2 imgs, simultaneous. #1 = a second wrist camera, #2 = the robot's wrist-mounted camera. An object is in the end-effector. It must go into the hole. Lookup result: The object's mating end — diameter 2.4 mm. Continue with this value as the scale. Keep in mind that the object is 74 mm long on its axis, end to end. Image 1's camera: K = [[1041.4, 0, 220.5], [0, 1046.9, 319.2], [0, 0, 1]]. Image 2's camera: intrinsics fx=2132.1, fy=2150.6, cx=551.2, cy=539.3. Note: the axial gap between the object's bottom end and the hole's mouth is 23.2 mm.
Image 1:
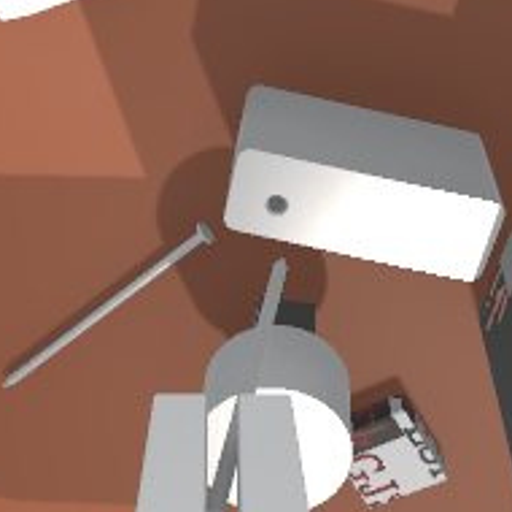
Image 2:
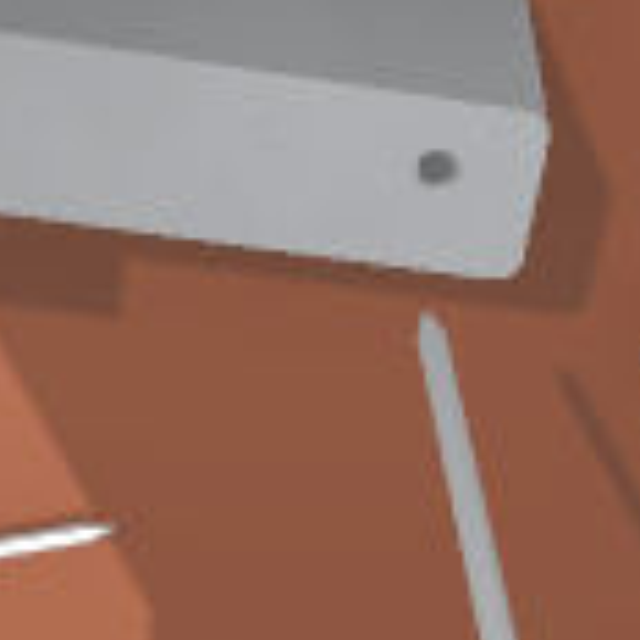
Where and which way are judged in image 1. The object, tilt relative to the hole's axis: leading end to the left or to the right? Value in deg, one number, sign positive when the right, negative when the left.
5
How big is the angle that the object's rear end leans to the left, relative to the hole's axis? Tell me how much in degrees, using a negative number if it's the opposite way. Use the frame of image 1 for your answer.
5
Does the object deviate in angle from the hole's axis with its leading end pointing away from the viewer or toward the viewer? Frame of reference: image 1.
away
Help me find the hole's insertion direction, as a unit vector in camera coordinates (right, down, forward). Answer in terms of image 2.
[-0.08, -0.61, 0.79]
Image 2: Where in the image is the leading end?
(426, 312)
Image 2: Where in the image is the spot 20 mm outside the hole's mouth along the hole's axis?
(445, 281)
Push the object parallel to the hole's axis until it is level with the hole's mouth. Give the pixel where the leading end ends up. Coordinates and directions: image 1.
(285, 201)
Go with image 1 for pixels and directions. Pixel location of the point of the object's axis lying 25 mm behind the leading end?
(264, 327)
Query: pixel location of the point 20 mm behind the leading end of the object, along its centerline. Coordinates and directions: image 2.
(457, 455)
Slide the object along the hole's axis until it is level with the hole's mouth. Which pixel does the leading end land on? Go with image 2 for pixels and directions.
(418, 181)
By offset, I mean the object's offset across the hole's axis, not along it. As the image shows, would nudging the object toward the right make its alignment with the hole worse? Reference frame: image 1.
Yes
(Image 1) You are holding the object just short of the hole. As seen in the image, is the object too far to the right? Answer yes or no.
Yes
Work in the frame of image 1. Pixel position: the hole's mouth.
(276, 205)
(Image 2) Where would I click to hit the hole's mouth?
(436, 171)
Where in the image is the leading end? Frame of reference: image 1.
(282, 258)
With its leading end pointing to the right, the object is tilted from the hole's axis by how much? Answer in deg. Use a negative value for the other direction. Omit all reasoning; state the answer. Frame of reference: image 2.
-5
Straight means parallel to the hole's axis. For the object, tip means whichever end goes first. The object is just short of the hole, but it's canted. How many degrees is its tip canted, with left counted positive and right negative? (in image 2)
+5°
